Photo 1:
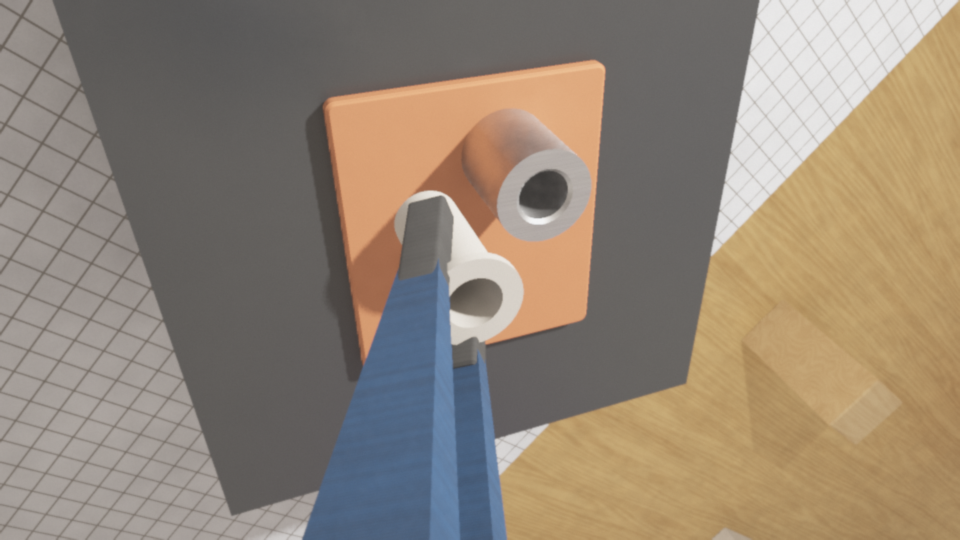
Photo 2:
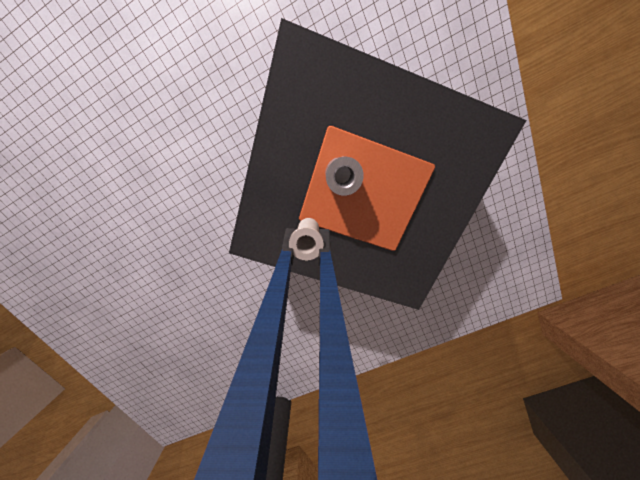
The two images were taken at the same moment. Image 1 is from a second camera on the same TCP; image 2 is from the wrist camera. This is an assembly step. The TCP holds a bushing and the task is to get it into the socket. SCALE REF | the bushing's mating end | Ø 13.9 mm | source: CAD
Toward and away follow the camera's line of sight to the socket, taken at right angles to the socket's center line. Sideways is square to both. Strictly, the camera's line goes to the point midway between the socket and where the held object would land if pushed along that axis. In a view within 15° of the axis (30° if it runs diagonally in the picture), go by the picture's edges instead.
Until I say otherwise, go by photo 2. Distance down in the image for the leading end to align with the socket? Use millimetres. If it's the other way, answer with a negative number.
-31.9
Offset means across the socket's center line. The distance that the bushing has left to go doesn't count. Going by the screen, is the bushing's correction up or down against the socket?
The correction is up on the screen.
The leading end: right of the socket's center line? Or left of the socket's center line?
Left
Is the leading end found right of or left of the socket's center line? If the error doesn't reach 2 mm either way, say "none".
Left
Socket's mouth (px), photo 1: x=545, y=197
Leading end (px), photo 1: x=426, y=220
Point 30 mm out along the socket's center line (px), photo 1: x=598, y=255
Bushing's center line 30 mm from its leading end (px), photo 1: x=472, y=299
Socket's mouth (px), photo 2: x=344, y=176
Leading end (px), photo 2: x=308, y=228
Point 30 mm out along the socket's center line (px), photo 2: x=349, y=180
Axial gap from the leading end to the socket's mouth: 22.9 mm
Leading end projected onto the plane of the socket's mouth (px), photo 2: x=310, y=219
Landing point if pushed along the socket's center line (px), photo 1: x=399, y=174
